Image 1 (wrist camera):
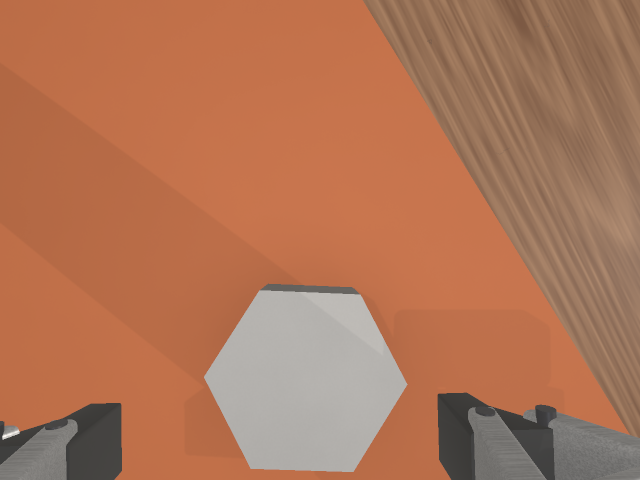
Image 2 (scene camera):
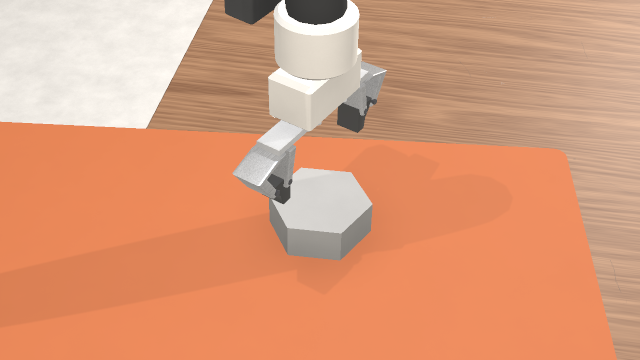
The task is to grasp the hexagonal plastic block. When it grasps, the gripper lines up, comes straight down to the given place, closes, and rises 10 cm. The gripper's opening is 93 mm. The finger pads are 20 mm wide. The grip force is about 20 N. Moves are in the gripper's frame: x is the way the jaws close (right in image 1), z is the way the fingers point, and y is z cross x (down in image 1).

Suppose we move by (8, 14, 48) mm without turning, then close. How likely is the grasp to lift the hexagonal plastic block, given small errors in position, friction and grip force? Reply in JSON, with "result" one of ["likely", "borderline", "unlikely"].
{"result": "borderline"}

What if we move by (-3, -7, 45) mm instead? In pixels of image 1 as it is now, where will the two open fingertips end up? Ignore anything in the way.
(168, 366) and (393, 359)

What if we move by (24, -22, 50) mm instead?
(238, 325) and (452, 319)

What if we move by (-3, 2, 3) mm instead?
(116, 441) and (425, 431)

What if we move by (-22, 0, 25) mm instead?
(95, 404) and (354, 396)

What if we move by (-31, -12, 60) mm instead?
(120, 345) and (326, 340)

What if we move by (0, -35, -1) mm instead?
(118, 316) and (436, 308)

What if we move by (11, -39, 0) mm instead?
(158, 301) and (470, 293)
